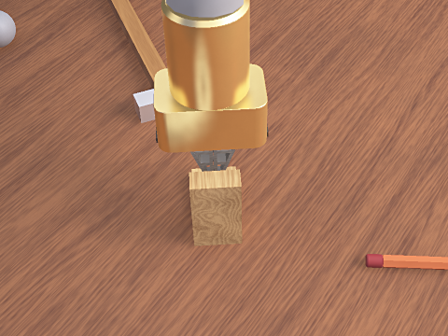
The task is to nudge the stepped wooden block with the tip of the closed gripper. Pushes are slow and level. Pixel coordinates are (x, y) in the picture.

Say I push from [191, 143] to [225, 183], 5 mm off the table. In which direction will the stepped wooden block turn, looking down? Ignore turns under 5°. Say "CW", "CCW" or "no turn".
CW
